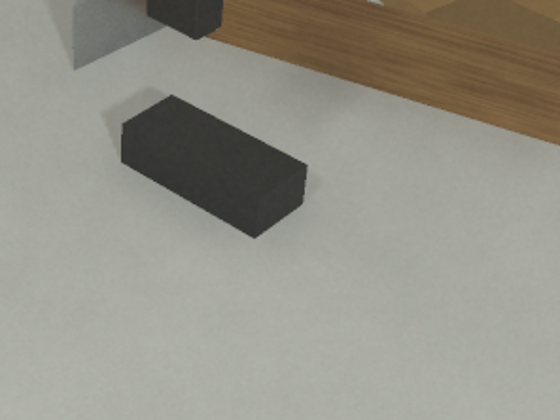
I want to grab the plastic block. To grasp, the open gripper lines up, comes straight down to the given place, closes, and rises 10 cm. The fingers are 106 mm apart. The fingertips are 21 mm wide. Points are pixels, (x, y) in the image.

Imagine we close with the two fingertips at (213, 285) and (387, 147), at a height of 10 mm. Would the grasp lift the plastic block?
No.
